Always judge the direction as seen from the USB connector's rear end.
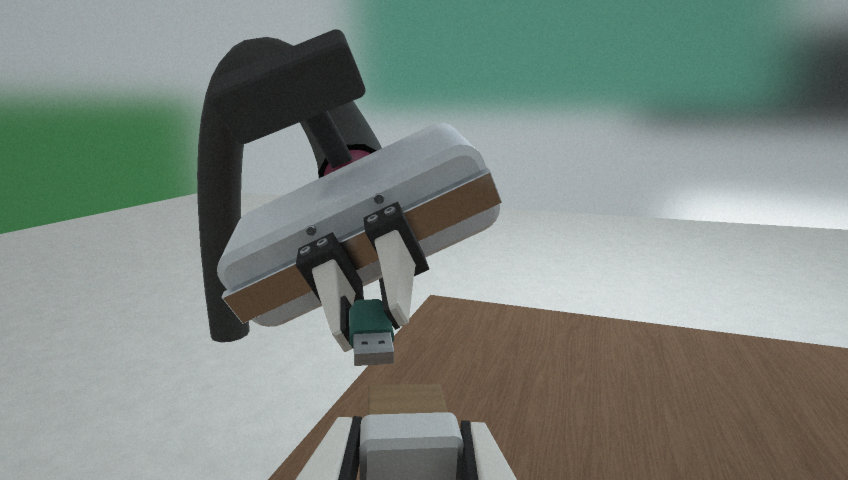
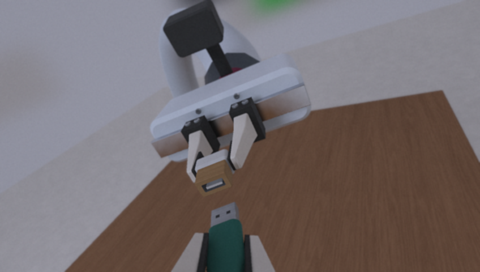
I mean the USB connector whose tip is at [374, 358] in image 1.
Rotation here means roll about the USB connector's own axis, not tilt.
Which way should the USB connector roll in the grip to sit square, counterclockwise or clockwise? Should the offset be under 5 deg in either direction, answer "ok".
Clockwise
